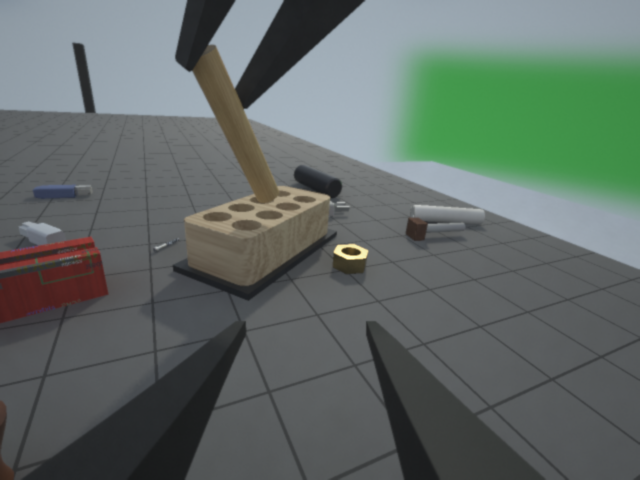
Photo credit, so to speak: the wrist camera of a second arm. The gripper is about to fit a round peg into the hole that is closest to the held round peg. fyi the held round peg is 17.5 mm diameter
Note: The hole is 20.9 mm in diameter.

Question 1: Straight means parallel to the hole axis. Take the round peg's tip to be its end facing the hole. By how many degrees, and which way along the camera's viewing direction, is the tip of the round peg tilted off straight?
21° away from the camera
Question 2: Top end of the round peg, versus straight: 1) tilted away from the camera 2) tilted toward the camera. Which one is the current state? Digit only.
2
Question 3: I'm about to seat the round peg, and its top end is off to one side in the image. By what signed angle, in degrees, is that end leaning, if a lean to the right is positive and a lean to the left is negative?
-21°
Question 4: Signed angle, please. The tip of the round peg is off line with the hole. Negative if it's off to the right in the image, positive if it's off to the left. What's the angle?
-21°
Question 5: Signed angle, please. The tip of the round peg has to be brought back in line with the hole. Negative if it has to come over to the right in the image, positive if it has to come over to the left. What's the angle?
21°
